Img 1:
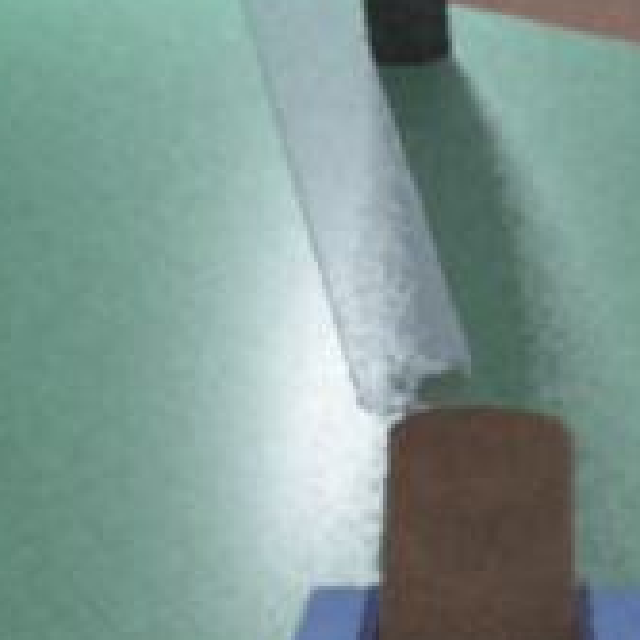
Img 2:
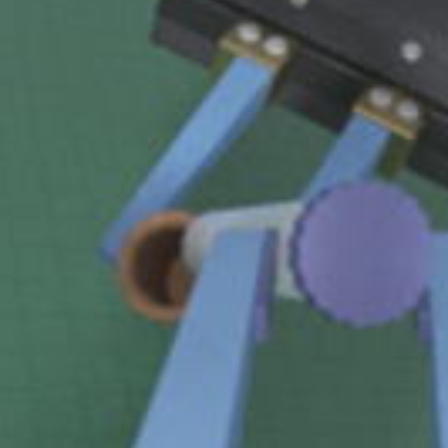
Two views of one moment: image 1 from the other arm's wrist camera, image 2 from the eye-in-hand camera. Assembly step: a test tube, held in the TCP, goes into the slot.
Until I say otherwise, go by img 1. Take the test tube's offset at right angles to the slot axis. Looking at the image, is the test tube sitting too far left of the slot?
Yes

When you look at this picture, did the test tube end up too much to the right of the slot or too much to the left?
left

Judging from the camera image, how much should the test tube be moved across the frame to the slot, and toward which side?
7 mm toward the right

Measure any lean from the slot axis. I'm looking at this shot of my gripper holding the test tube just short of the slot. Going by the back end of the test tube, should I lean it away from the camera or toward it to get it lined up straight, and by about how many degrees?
Away from the camera, 2°

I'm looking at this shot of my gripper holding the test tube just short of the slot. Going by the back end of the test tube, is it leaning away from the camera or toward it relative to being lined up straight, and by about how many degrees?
Toward the camera, 2°

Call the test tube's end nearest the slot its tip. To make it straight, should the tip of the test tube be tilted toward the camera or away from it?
The tip should be tilted 2° toward the camera.

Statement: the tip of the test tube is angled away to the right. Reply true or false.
true

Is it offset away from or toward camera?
Toward

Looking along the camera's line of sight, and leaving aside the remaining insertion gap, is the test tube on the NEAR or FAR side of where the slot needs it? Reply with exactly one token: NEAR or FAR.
NEAR
